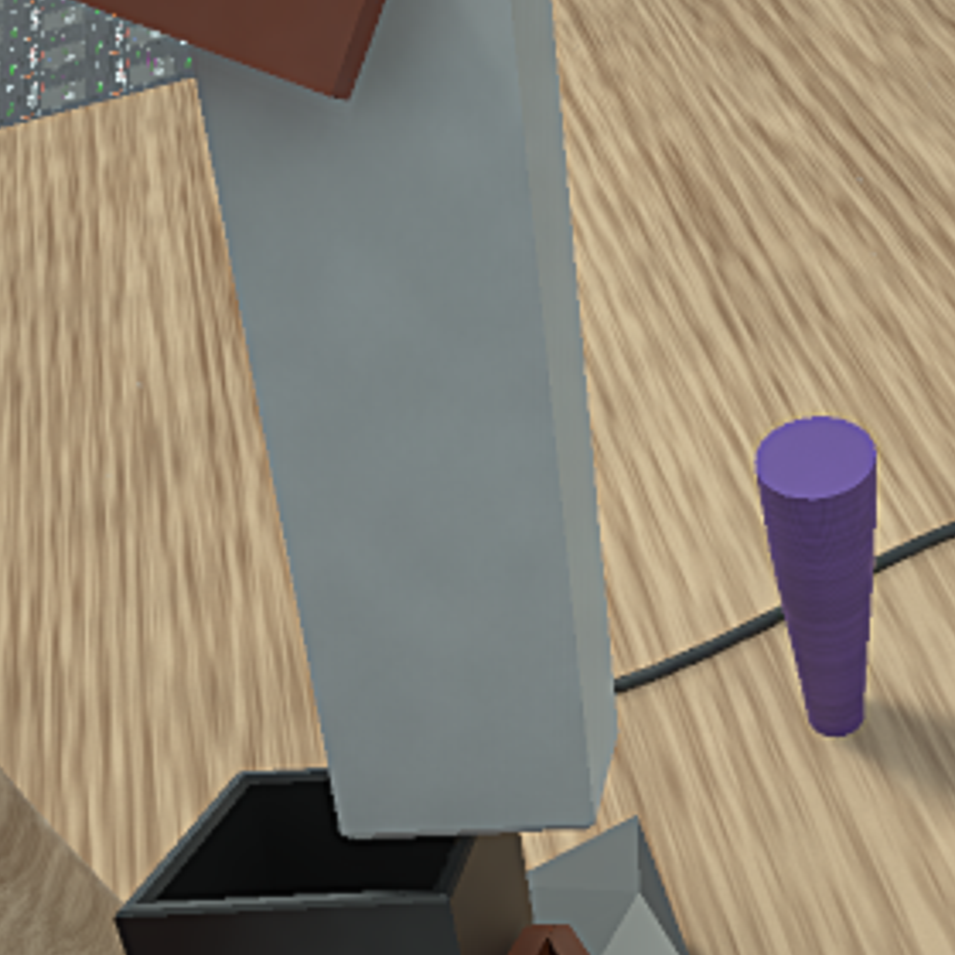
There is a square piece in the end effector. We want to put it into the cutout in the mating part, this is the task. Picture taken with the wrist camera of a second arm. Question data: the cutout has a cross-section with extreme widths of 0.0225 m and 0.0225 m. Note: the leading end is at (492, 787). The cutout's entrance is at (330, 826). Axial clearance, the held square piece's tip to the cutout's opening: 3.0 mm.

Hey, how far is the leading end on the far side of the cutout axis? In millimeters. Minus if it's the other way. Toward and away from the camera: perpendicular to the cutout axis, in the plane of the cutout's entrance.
-4.7

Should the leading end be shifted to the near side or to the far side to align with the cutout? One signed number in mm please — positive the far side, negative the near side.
4.7

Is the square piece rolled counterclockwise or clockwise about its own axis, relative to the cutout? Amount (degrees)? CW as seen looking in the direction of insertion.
0 degrees

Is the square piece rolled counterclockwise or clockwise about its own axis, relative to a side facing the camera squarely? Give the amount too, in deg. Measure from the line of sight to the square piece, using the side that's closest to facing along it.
13 degrees clockwise

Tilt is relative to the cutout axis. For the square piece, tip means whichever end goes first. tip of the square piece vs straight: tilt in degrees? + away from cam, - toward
-2°

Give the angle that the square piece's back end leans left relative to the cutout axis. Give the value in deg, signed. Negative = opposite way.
-1

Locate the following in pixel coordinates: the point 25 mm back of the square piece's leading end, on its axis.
(451, 488)

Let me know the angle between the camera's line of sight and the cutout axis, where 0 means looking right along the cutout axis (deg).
65

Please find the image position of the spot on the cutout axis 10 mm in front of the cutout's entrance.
(306, 718)

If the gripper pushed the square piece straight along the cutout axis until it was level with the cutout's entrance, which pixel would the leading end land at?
(497, 818)
